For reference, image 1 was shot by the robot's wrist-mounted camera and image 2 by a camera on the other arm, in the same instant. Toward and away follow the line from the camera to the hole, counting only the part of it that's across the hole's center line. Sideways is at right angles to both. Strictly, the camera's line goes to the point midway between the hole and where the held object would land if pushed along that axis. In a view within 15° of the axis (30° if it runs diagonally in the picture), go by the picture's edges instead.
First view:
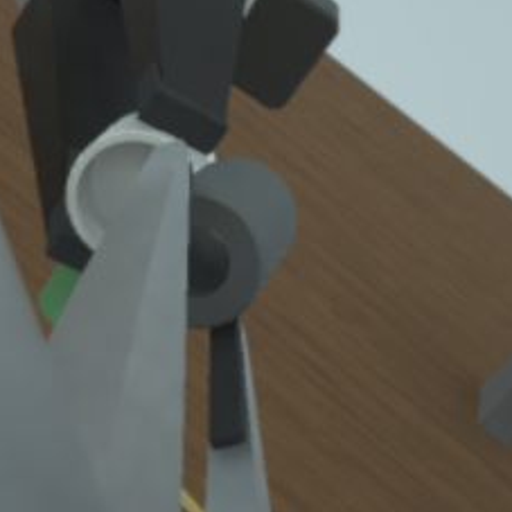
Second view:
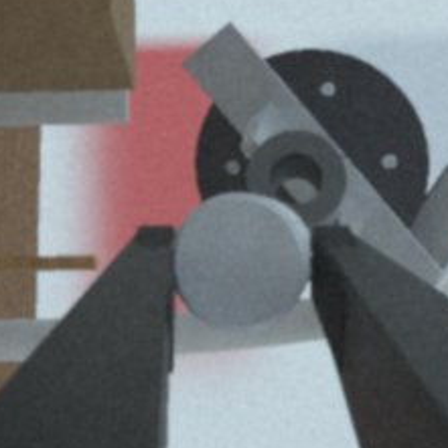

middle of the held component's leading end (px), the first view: x=237, y=216
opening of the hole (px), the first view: x=134, y=200
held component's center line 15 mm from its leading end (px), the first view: x=216, y=237
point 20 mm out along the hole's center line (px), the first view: x=112, y=231
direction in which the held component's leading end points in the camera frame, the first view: [0.25, -0.16, 0.95]
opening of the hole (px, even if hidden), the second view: x=252, y=256
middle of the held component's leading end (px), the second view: x=296, y=178
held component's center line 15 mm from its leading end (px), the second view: x=296, y=190
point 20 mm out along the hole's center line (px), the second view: x=262, y=252
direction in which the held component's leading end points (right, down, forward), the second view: [-0.13, -0.23, -0.96]
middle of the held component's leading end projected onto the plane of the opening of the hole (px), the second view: x=295, y=177
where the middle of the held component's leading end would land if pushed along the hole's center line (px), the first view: x=238, y=212
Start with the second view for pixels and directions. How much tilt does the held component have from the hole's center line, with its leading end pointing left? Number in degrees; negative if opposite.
-3
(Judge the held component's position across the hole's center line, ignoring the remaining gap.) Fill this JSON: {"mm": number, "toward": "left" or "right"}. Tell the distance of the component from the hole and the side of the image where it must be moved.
{"mm": 8, "toward": "left"}
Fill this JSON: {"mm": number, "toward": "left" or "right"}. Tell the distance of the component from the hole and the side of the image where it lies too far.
{"mm": 8, "toward": "right"}
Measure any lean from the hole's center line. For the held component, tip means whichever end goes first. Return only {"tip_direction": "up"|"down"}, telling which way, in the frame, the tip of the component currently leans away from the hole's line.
{"tip_direction": "up"}
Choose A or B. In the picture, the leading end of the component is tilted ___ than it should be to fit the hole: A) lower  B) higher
B
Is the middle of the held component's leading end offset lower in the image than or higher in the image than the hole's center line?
higher
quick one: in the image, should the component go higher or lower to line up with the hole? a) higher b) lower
b
